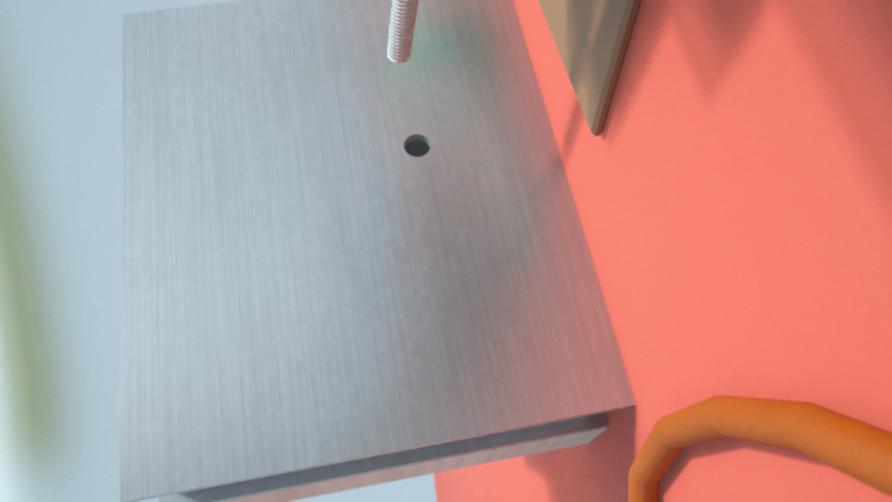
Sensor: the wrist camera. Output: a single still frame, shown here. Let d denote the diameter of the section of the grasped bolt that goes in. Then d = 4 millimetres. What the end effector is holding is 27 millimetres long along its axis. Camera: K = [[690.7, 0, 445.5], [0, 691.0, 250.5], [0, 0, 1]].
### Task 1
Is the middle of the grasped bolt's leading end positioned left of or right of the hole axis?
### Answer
left
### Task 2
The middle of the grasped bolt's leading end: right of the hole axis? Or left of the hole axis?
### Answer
left
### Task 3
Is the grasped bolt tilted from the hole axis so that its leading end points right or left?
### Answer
left
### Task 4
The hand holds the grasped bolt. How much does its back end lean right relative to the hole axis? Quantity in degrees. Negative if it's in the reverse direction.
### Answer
6
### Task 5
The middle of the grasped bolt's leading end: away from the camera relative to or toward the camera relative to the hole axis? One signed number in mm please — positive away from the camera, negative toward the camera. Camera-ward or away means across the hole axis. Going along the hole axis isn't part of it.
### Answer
5.7
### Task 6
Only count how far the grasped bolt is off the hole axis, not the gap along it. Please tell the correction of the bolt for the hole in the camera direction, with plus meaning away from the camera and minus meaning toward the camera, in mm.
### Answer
-5.7 mm
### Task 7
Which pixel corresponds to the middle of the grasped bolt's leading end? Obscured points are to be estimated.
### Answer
[398, 54]
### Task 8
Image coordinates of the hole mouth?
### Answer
[417, 145]
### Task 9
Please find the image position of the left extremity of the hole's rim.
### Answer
[403, 145]
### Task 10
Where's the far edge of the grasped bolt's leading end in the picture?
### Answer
[398, 45]
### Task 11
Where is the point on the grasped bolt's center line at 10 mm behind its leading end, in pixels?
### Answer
[404, 11]
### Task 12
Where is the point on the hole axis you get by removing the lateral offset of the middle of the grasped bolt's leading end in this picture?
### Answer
[416, 82]
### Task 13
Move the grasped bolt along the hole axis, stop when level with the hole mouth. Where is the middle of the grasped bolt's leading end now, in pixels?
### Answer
[401, 120]
